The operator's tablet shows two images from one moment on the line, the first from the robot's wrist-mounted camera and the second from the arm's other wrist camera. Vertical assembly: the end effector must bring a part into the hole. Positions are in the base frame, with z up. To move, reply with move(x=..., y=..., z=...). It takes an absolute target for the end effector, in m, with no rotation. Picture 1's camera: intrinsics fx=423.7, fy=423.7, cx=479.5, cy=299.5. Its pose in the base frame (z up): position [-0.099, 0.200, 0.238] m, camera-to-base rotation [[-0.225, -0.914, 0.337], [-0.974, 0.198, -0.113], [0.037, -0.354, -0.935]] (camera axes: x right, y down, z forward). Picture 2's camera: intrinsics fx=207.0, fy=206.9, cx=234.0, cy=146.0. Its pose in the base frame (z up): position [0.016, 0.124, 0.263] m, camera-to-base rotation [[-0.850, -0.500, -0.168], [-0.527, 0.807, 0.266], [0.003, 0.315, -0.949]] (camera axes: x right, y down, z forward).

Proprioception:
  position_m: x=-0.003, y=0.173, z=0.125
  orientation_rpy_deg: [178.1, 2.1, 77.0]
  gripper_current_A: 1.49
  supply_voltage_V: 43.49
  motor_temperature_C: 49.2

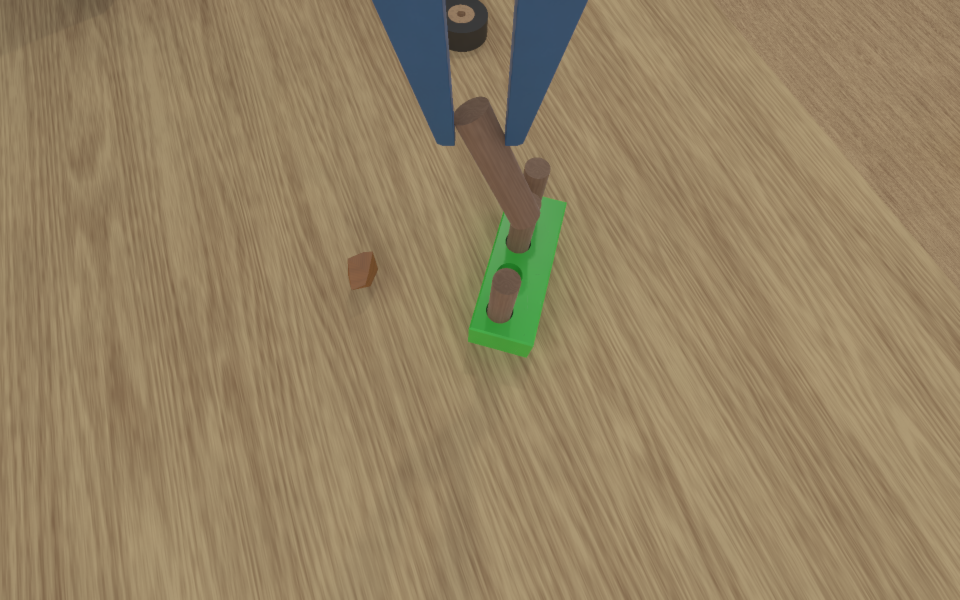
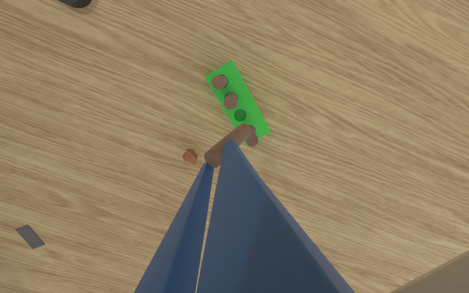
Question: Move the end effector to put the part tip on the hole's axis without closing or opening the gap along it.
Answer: move(x=0.000, y=0.172, z=0.125)
